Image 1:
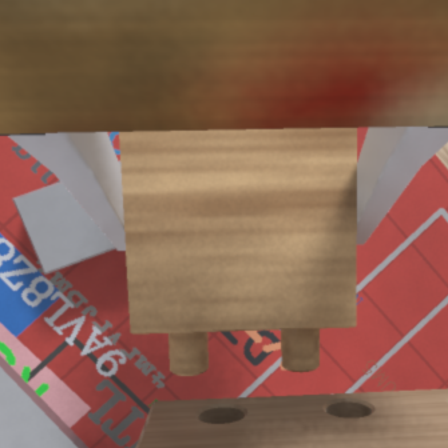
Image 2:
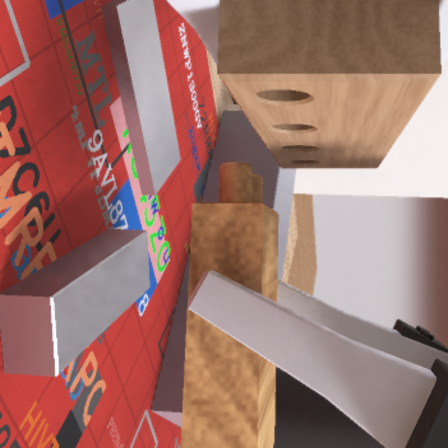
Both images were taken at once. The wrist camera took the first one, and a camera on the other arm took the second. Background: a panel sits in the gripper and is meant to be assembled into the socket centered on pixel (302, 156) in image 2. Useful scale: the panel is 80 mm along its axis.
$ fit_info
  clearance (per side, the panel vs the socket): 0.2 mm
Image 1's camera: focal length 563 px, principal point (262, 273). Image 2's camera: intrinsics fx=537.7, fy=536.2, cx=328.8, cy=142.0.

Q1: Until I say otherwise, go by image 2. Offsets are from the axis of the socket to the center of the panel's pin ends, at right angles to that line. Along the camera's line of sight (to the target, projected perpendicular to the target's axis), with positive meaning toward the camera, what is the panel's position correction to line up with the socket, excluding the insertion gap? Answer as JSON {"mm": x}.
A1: {"mm": 9}
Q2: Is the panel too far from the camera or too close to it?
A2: Too far from the camera, by 9 mm.
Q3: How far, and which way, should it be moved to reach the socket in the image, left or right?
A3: 16 mm right
